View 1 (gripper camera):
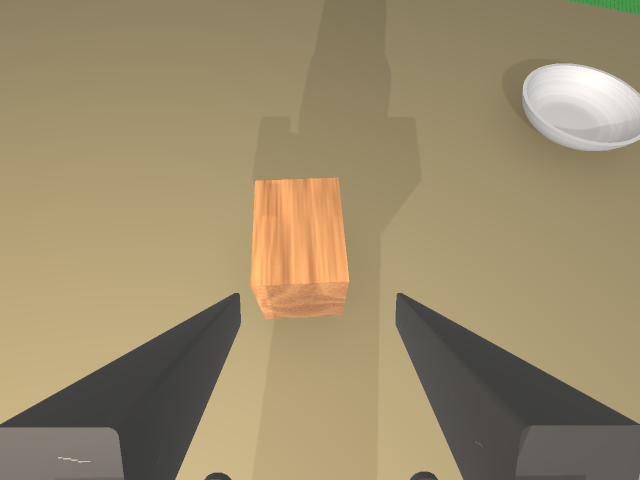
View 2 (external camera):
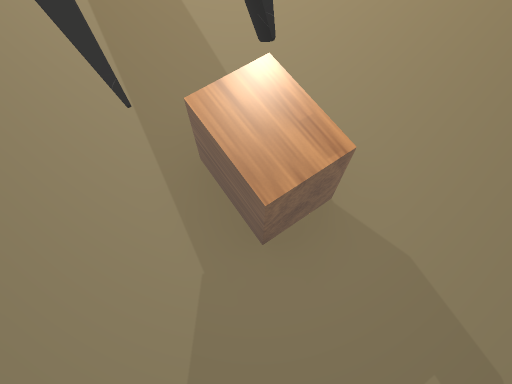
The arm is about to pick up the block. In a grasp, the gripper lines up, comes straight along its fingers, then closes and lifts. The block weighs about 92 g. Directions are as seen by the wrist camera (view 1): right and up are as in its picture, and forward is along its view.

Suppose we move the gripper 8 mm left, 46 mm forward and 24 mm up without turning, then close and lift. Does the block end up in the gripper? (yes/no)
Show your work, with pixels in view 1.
Open fingertips: (244, 251) and (364, 251)
Their height above the table: 22 mm
Way in: clear.
The fingers overlap it by 47 mm from their tips.
Width at the pads: 46 mm
Once gripped, the pads press on it head-on.
Weight: about 92 g
Center of mass: (300, 251)
The pads can hold that.
Answer: yes

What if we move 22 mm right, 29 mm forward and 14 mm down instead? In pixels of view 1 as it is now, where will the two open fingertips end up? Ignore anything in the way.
(293, 323) and (424, 323)

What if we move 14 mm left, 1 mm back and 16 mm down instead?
(209, 344) and (365, 344)

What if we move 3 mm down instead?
(240, 313) and (395, 313)

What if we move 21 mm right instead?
(285, 308) and (441, 308)
